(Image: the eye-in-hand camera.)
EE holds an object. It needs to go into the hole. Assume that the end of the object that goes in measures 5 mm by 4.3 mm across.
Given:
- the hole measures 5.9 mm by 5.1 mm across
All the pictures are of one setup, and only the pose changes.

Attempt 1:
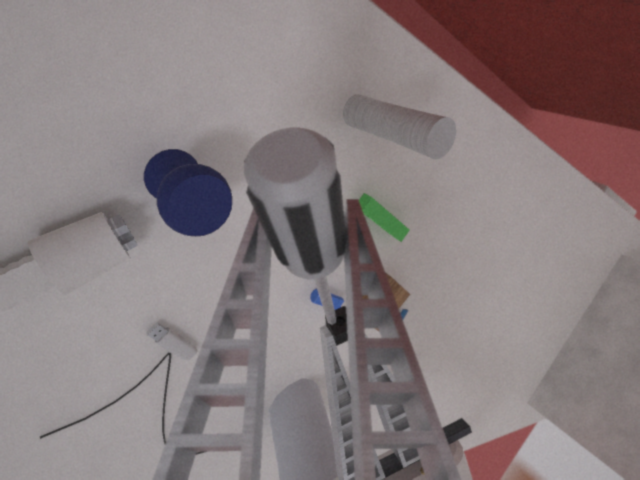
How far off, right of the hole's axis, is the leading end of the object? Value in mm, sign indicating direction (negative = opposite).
-4.3
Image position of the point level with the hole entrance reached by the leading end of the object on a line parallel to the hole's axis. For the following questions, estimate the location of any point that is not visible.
(332, 323)
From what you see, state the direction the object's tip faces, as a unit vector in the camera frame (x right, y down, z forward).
[0.10, 0.45, 0.89]
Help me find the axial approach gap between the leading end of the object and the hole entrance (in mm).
6.3

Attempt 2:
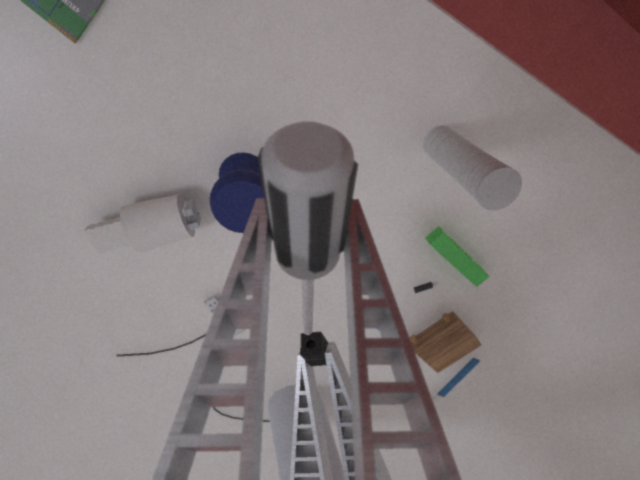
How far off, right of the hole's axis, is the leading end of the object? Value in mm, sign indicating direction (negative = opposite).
3.5
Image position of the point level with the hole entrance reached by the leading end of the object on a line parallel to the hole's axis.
(317, 343)
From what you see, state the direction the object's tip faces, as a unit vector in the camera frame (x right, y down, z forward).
[-0.03, 0.51, 0.86]
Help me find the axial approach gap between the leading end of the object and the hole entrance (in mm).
21.0

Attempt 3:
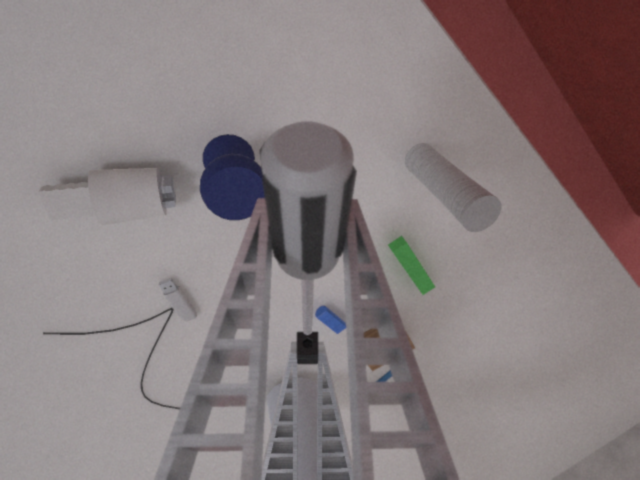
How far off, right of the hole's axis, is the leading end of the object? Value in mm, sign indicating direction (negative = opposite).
0.0
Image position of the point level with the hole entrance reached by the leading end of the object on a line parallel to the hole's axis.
(307, 343)
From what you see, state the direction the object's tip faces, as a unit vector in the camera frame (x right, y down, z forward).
[-0.03, 0.51, 0.86]
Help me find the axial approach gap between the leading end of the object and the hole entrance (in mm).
22.1

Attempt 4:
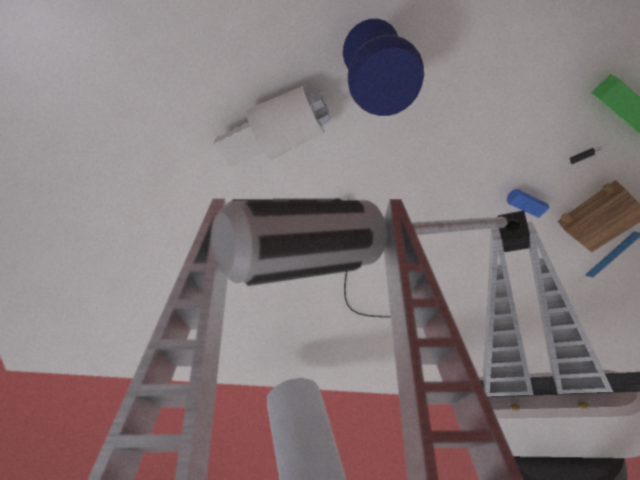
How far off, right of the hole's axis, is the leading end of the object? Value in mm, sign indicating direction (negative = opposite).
-4.2
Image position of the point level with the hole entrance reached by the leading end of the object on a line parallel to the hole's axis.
(503, 229)
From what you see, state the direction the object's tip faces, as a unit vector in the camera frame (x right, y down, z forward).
[0.81, -0.07, 0.59]
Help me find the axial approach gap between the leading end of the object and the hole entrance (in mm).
11.6

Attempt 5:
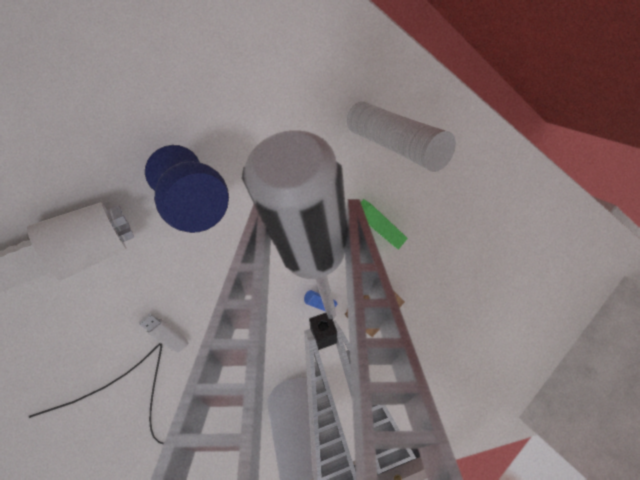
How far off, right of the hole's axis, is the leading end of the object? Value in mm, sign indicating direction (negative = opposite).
4.7
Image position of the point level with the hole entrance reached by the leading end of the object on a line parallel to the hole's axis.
(331, 321)
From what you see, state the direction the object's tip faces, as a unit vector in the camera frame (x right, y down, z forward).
[0.10, 0.43, 0.90]
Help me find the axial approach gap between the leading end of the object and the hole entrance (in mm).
11.2

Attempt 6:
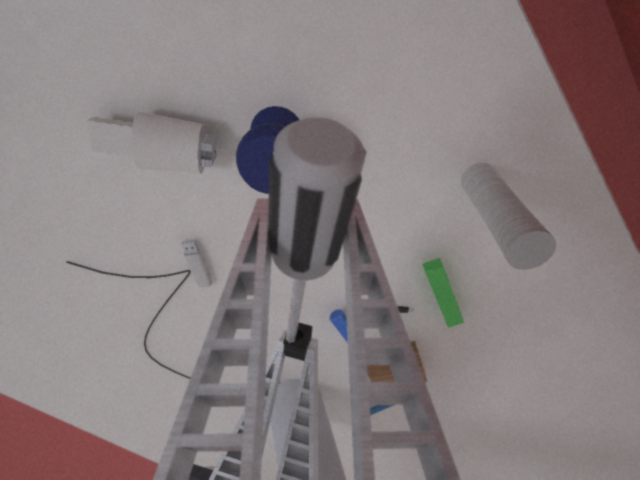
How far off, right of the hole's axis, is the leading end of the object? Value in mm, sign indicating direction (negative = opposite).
-3.8
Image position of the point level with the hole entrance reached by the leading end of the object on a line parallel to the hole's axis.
(290, 339)
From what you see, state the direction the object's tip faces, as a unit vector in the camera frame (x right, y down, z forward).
[-0.11, 0.54, 0.83]
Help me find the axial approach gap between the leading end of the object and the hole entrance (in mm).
1.8

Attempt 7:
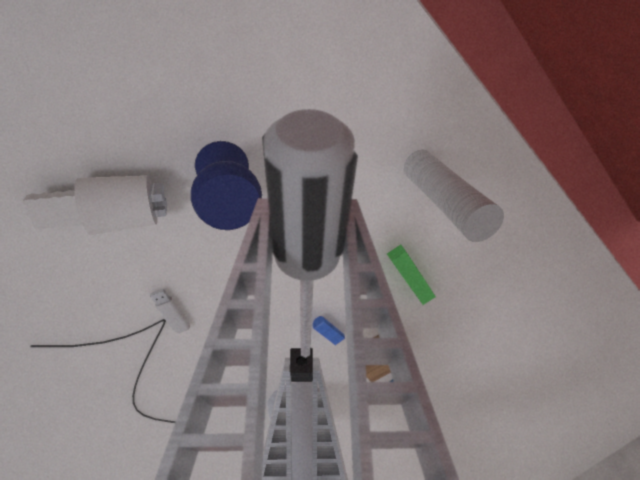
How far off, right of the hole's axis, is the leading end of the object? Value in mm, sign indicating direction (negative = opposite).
2.2
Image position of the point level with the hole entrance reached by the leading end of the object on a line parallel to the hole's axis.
(305, 361)
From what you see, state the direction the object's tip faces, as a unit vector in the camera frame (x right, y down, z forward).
[-0.04, 0.61, 0.79]
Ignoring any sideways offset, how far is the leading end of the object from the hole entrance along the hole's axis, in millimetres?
Unclear when looking along the axis: probably 5 to 28 mm. A look from the side would help.

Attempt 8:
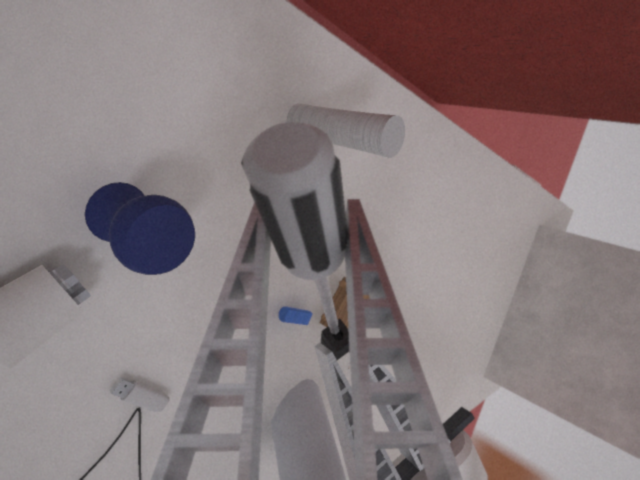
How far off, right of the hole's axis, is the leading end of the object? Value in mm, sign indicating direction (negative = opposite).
-2.3
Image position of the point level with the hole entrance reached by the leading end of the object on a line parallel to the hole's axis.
(334, 330)
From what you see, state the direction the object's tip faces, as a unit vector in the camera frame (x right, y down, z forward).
[0.11, 0.50, 0.86]
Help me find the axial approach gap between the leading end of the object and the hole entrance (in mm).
0.4
